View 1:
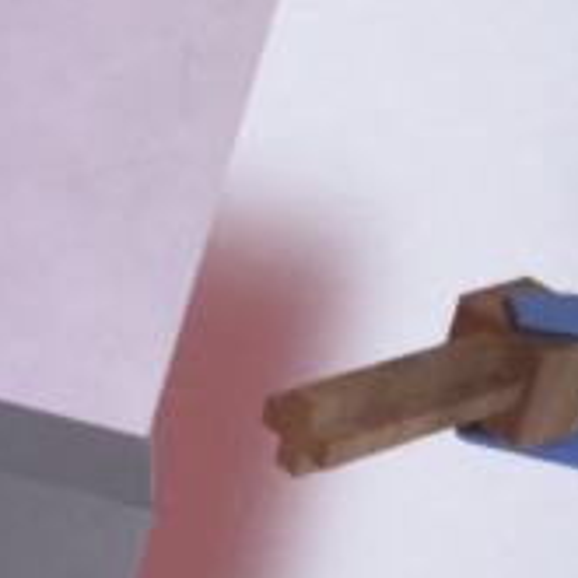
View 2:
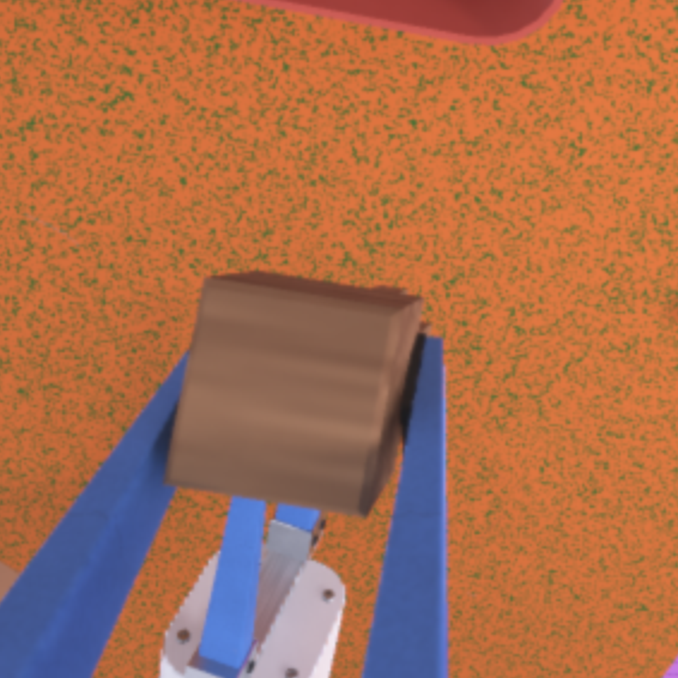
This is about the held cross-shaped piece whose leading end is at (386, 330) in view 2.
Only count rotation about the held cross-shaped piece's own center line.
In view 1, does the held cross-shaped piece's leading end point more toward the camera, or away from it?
toward

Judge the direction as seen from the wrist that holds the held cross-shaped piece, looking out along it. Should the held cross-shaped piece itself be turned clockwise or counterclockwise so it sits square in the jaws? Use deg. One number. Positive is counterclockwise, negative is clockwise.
+9
